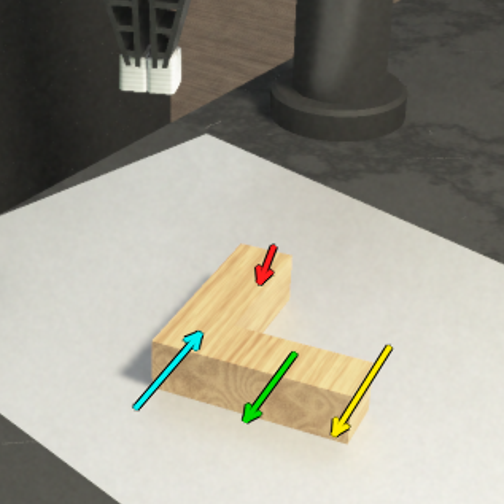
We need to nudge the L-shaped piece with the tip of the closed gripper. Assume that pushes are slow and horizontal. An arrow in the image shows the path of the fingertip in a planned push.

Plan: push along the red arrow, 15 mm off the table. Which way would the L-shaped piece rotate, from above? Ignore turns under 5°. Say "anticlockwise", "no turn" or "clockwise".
no turn
